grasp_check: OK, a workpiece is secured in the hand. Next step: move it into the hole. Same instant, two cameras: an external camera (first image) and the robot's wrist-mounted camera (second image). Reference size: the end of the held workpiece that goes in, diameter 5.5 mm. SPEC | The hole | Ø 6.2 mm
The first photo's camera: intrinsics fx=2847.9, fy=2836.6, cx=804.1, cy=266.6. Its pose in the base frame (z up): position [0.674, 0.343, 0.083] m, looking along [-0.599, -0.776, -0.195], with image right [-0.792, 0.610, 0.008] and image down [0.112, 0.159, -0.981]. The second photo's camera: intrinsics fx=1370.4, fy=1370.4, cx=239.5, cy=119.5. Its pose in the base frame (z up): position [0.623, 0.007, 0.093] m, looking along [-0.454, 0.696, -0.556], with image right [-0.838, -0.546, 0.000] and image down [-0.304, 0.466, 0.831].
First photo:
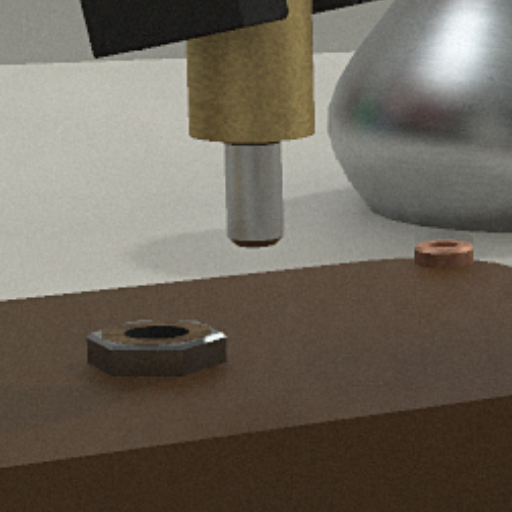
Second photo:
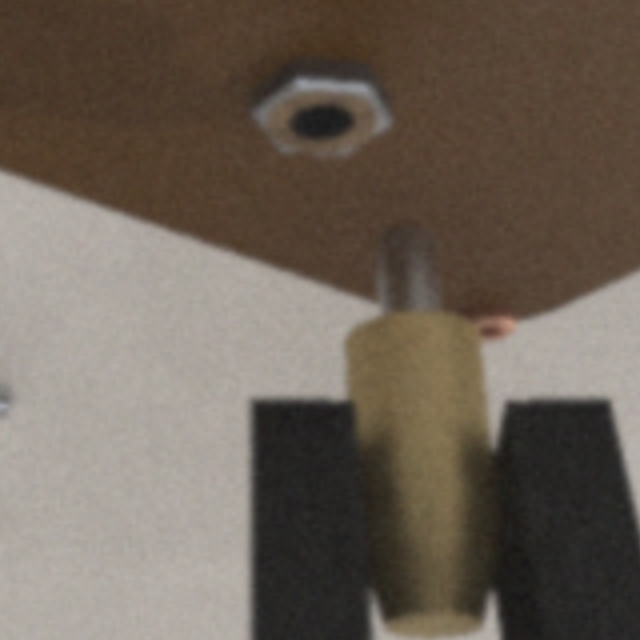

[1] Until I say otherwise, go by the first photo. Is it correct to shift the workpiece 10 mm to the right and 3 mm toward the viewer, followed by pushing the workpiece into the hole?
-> No. That move goes the wrong way. Shift the workpiece 10 mm to the left and 3 mm toward the viewer. Then slide it straight in.
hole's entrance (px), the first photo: (156, 332)
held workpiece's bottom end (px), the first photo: (255, 243)
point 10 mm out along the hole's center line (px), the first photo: (152, 231)
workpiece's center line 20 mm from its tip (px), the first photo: (249, 41)
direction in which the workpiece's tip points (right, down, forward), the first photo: [-0.01, 0.98, 0.19]
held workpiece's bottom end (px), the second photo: (404, 232)
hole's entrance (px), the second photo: (322, 122)
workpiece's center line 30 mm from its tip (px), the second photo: (428, 555)
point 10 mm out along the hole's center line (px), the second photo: (325, 216)
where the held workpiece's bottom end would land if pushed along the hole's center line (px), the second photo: (398, 160)
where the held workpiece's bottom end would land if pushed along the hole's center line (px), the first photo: (258, 322)
